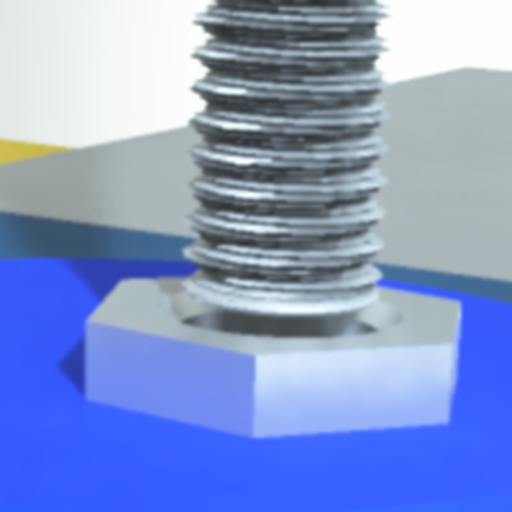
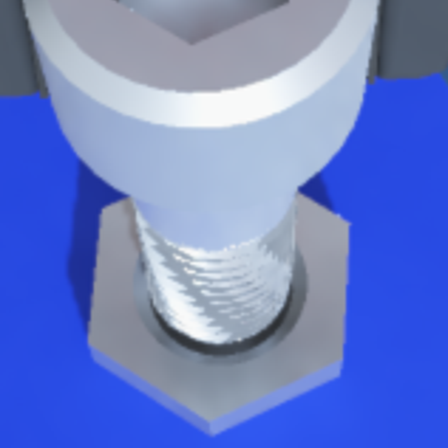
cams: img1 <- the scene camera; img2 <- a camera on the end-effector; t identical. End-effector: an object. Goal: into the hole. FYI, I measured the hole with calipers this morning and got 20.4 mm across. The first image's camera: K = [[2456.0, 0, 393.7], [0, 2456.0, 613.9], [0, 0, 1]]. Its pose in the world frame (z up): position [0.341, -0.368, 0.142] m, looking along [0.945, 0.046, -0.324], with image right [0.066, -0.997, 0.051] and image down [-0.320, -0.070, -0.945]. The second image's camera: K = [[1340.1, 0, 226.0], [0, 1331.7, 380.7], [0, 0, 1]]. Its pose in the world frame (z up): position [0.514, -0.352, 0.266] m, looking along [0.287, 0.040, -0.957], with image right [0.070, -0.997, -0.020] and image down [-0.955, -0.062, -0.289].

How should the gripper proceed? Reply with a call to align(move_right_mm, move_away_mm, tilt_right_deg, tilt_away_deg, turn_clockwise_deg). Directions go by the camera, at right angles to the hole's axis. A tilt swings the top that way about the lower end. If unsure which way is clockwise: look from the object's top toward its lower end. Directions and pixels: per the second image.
align(-0.1, 0.0, 0, 0, 0)
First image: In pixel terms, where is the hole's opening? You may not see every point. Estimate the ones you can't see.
(280, 310)
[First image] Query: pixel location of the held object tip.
(281, 296)
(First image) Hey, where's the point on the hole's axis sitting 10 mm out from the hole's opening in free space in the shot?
(284, 210)
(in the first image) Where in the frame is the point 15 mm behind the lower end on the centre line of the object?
(287, 144)
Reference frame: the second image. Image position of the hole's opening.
(220, 282)
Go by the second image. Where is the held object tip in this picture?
(220, 279)
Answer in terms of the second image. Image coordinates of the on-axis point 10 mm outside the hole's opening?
(218, 255)
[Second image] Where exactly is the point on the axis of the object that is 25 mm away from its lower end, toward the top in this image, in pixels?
(215, 204)
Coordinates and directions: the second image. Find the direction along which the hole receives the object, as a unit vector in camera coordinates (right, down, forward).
[0.02, 0.29, 0.96]
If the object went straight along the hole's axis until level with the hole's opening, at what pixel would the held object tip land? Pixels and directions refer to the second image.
(220, 282)
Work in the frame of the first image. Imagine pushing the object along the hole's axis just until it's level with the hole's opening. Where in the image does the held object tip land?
(280, 310)
